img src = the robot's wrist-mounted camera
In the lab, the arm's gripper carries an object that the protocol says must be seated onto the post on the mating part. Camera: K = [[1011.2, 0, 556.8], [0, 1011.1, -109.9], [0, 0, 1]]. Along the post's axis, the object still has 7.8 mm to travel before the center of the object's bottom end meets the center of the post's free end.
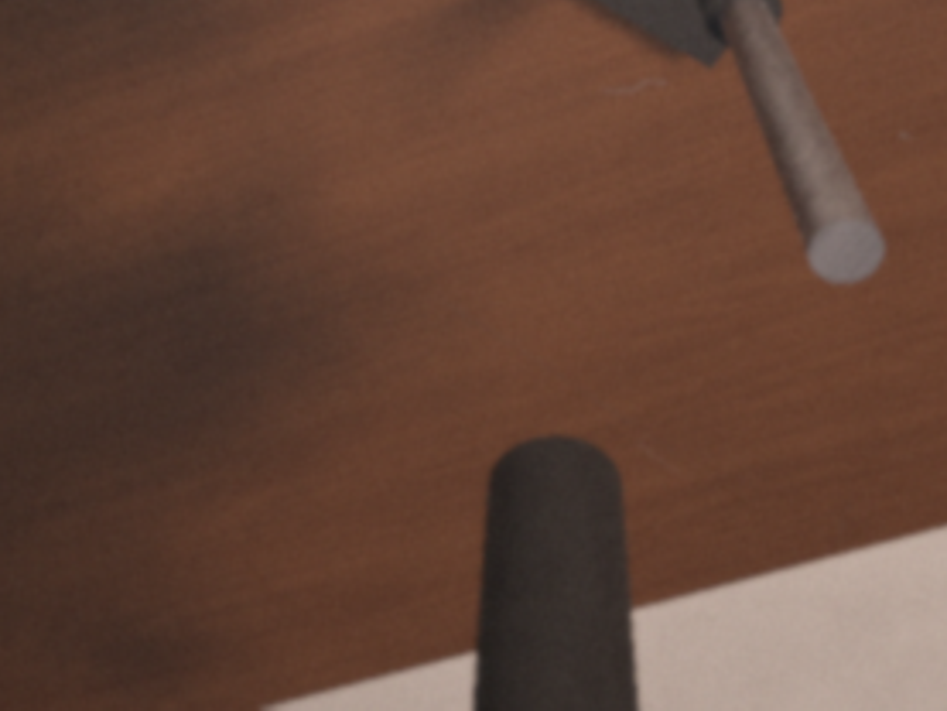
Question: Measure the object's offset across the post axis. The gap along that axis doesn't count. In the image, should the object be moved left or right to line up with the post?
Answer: Right

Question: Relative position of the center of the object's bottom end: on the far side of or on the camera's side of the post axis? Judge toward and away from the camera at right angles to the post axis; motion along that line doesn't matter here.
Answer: Far side

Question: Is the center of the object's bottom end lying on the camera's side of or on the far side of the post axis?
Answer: Far side
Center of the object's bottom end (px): [554, 485]
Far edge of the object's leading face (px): [567, 536]
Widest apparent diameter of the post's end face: 76 px
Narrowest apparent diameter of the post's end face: 62 px
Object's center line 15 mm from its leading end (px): [555, 673]
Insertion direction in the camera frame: [0.00, -0.30, 0.95]
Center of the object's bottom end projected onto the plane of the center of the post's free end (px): [554, 411]
